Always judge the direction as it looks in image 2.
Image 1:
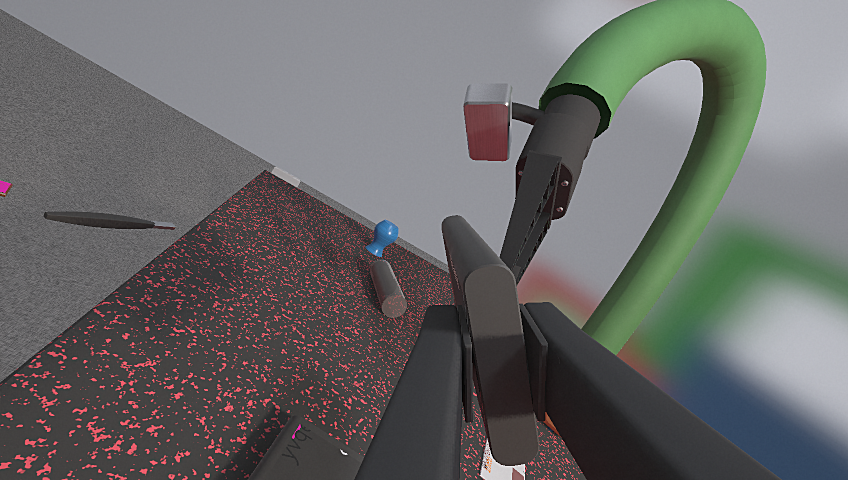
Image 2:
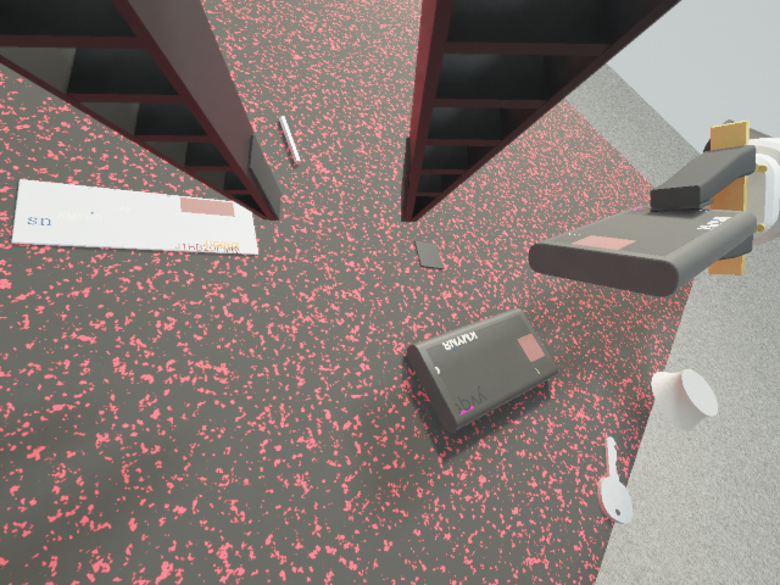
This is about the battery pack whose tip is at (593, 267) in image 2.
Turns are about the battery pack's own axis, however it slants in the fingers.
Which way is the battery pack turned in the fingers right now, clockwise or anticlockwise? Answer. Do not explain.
clockwise
